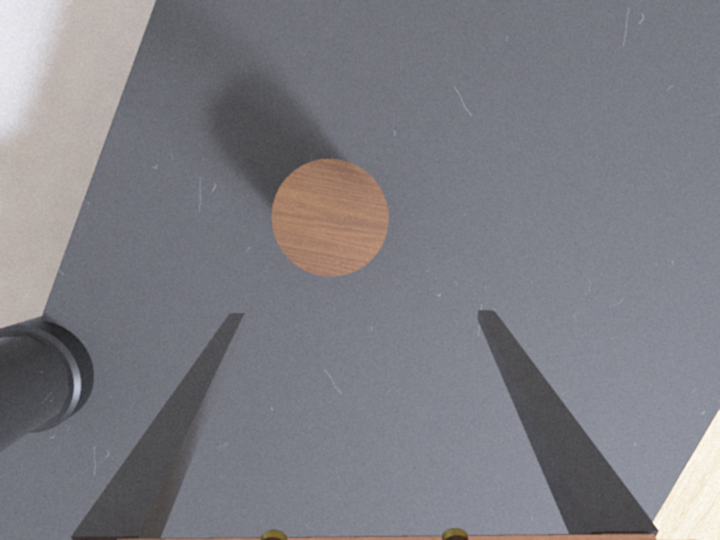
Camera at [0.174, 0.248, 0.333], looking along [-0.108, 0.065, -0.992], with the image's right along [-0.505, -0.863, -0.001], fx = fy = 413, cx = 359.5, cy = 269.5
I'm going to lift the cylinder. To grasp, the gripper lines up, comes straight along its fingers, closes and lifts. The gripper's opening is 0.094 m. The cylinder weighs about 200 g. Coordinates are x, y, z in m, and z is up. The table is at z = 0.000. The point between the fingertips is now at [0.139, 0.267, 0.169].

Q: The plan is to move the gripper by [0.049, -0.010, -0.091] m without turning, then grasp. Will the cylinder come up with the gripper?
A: Yes

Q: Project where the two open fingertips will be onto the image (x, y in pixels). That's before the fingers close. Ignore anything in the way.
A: [257, 206] and [412, 204]

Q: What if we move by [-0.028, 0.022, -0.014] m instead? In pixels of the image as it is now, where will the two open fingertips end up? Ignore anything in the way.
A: [245, 385] and [454, 383]

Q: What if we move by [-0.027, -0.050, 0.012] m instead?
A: [387, 318] and [636, 315]

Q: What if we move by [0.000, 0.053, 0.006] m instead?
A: [128, 386] and [363, 383]

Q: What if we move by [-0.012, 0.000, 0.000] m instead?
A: [262, 342] and [492, 339]
